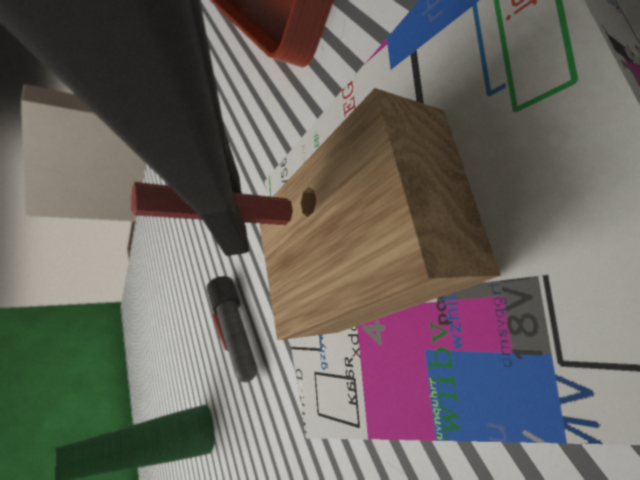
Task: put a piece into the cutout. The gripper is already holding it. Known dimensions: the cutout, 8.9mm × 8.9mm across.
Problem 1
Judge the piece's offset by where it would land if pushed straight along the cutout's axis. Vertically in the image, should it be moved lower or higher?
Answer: Higher
